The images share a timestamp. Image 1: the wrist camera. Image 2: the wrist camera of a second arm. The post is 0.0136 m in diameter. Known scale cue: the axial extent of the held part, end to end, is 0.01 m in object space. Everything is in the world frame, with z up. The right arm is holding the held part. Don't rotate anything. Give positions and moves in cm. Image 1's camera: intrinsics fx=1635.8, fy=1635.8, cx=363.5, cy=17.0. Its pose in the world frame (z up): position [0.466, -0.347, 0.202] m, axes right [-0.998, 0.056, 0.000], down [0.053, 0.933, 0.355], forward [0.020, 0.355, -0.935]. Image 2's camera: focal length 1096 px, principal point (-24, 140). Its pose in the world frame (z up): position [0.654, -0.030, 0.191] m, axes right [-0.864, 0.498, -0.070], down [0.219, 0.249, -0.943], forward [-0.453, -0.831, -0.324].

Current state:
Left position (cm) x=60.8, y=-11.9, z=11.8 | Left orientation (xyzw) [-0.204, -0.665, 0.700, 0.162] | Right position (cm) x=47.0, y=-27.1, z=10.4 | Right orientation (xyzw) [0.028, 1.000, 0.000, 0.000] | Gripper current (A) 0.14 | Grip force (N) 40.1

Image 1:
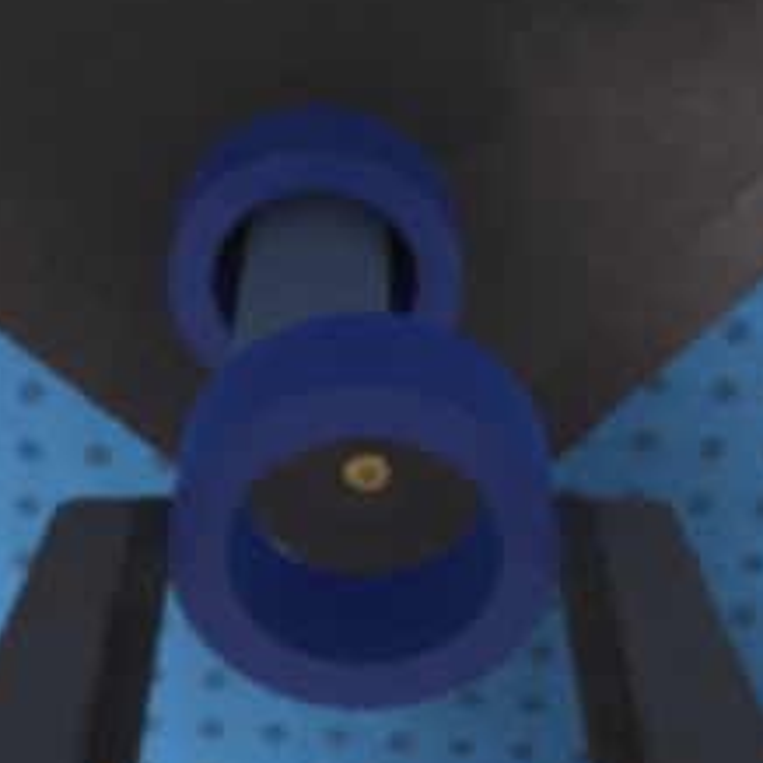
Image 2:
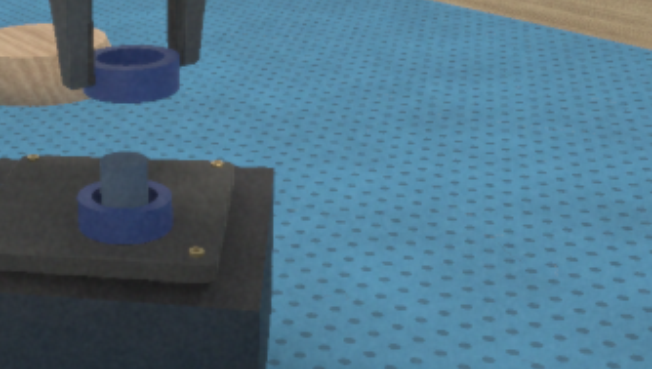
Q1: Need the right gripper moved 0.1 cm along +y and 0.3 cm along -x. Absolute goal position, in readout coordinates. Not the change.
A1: x=46.7, y=-27.0, z=10.4
